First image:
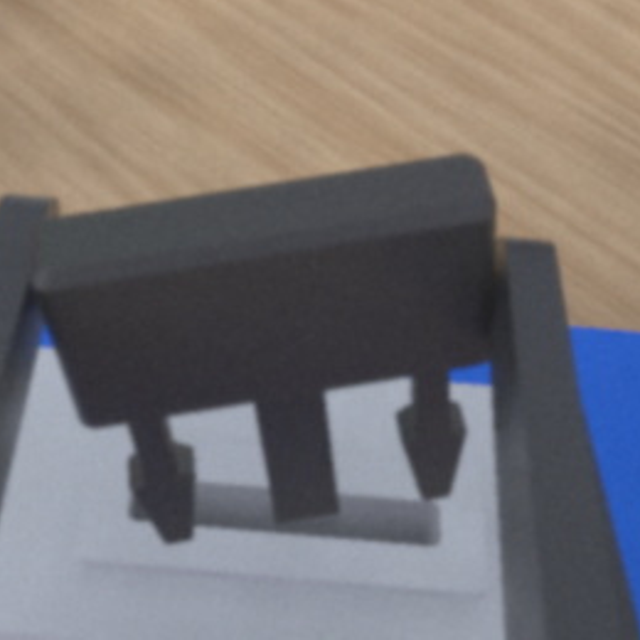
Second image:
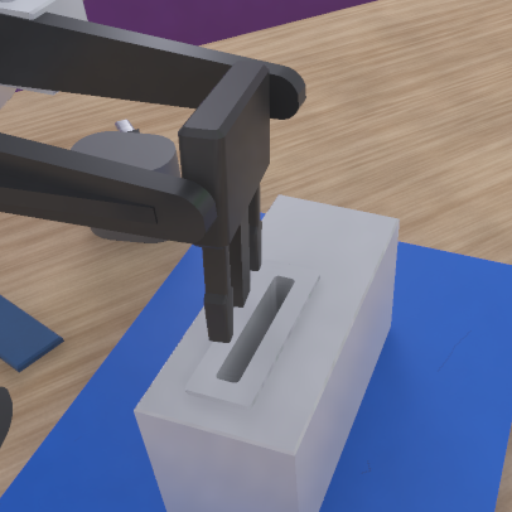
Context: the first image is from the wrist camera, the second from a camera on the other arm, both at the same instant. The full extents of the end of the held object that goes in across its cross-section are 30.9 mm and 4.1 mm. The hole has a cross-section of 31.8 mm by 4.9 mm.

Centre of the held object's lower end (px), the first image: (305, 501)
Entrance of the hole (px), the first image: (285, 511)
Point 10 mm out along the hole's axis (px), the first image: (291, 458)
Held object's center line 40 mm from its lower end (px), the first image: (262, 225)
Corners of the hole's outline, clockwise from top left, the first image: (133, 475), (440, 502), (441, 547), (126, 520)
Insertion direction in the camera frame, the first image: [-0.07, 0.75, 0.66]
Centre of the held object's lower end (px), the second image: (237, 299)
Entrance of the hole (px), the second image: (258, 325)
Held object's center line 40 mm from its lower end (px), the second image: (228, 101)
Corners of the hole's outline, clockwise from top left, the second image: (275, 274), (296, 279), (237, 384), (214, 377)
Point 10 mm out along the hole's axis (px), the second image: (254, 290)
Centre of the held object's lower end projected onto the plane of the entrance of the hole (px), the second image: (240, 327)
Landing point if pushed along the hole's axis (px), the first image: (299, 542)
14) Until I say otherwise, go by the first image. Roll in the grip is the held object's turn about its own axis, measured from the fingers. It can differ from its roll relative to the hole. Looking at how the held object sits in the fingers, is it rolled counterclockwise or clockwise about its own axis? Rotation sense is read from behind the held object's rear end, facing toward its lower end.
Counterclockwise
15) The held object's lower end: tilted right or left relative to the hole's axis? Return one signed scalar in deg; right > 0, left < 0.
9
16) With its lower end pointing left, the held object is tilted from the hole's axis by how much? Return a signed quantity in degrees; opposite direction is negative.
-9
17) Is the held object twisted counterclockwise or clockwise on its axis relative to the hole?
Counterclockwise
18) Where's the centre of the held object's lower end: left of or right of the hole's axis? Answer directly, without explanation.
Right
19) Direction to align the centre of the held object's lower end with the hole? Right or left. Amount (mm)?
Left, 1.8 mm
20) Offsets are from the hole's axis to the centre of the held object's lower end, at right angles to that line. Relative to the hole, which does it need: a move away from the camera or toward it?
away
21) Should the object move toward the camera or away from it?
away
